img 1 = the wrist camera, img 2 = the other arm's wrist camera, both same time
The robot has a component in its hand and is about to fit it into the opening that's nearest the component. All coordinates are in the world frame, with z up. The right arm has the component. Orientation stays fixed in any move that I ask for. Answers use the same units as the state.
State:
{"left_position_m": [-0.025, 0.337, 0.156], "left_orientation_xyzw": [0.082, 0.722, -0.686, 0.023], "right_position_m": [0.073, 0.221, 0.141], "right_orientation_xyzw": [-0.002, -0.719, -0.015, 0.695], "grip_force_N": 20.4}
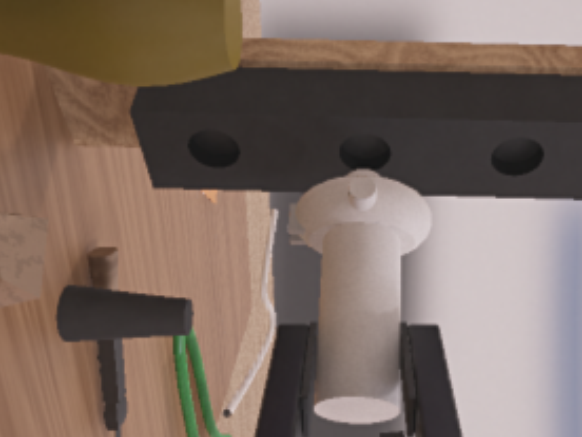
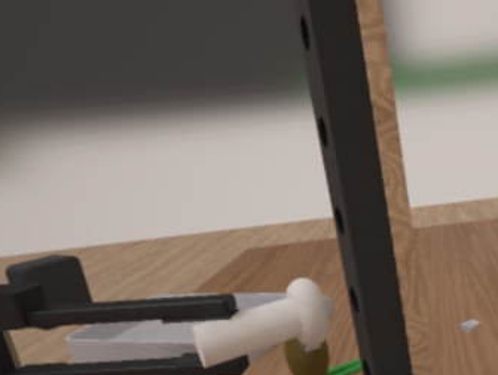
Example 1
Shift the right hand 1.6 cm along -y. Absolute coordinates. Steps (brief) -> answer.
Now at [0.073, 0.221, 0.141]
Move by [0.000, -0.016, 0.000]
x: 0.073 + 0.000 = 0.073
y: 0.221 - 0.016 = 0.205
z: 0.141 + 0.000 = 0.141
Answer: [0.073, 0.205, 0.141]
